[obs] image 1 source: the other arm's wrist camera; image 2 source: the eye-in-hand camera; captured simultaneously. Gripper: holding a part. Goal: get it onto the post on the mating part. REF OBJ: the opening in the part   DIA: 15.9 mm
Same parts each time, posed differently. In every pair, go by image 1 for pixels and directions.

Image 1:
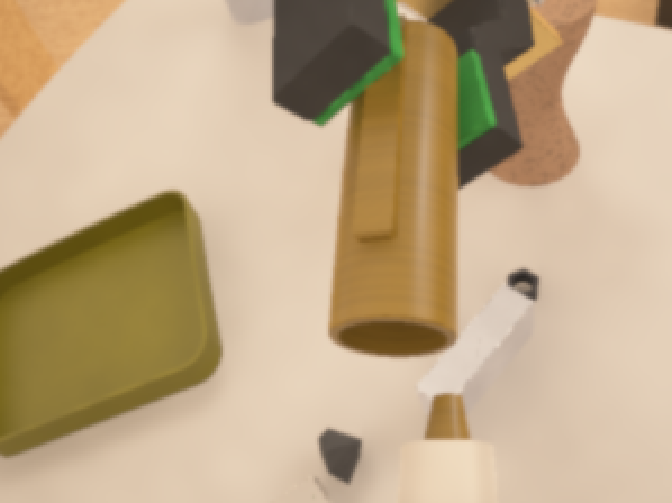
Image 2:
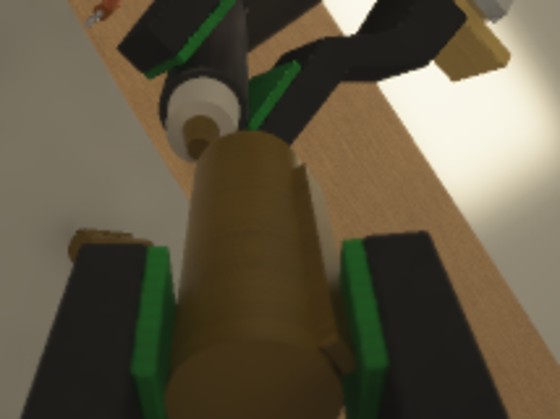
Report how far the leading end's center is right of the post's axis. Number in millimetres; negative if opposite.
-8.1
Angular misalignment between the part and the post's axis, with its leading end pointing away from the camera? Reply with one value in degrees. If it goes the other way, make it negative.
0

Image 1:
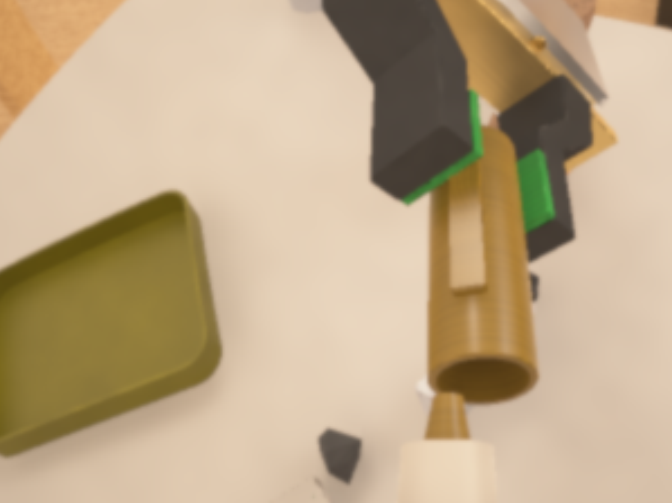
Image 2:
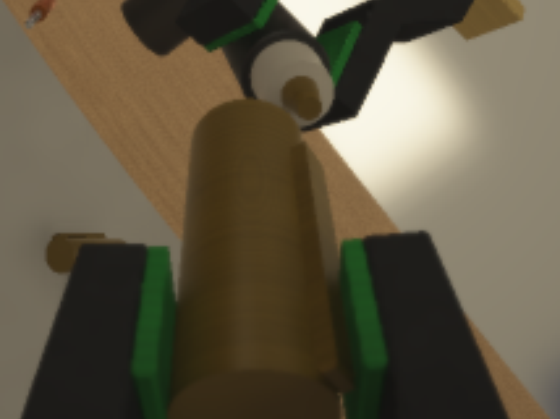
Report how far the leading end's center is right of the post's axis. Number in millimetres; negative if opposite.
+5.5
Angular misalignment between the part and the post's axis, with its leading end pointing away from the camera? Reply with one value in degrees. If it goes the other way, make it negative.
-13

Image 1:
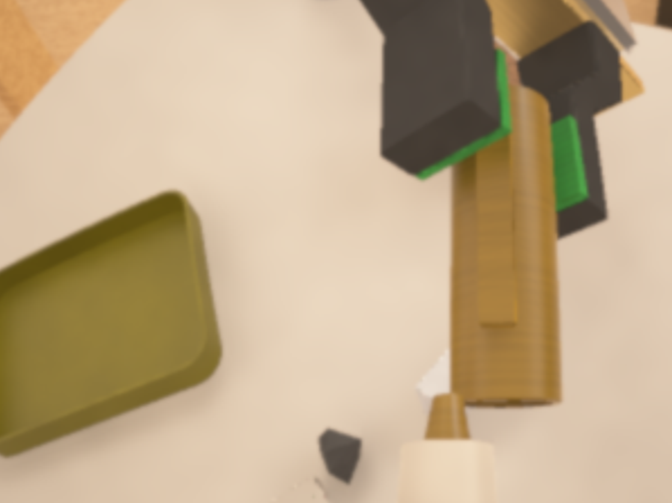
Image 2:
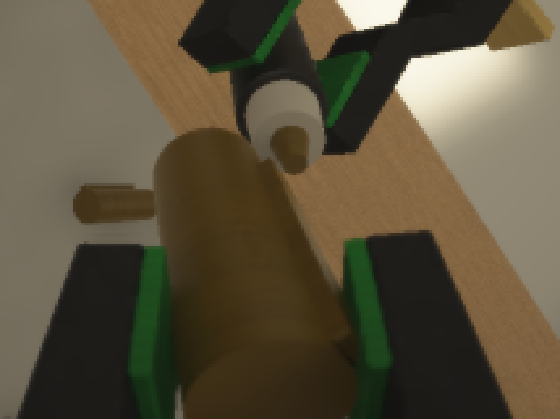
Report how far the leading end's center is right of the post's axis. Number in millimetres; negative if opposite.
+9.1
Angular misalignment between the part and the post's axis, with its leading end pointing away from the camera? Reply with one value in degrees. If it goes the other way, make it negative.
+8
